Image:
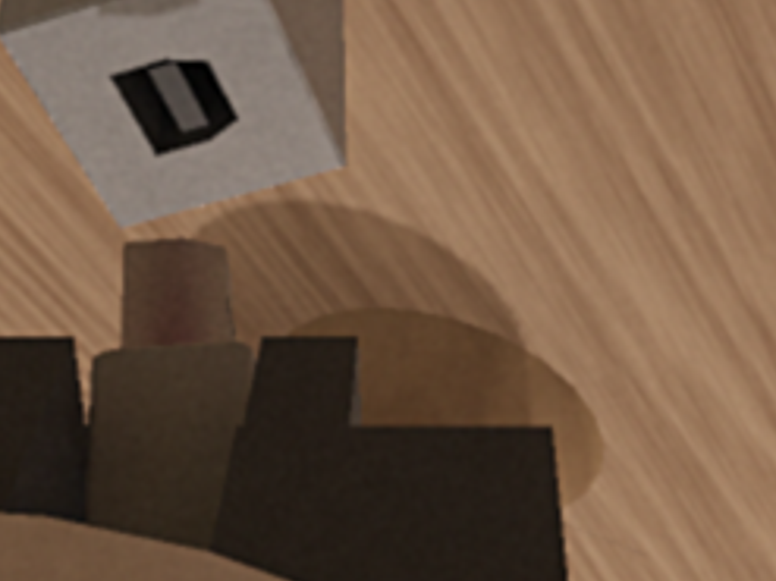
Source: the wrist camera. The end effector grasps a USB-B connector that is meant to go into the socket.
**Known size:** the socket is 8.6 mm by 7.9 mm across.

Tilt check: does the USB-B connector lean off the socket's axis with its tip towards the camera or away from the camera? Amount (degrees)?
1° away

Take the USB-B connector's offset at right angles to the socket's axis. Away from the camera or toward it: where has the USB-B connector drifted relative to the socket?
Away from it

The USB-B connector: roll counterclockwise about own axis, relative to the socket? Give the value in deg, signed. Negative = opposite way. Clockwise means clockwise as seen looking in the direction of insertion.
-17

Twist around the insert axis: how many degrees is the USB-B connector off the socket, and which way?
17°, clockwise

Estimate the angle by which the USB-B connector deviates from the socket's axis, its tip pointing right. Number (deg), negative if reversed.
-3

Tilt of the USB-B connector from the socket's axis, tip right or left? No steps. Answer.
left

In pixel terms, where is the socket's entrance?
(178, 103)

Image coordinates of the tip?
(181, 275)

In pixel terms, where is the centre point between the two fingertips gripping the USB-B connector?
(184, 452)

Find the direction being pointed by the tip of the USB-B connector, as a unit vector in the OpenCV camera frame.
[-0.10, -0.78, 0.61]

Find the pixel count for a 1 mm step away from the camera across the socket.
10.1

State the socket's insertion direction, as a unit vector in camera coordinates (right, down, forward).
[-0.05, -0.79, 0.61]

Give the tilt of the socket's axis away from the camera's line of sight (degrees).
39

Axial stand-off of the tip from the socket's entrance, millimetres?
17 mm

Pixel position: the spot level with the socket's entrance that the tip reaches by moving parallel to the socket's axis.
(191, 131)

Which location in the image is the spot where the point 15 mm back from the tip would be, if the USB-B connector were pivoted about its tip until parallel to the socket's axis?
(170, 428)
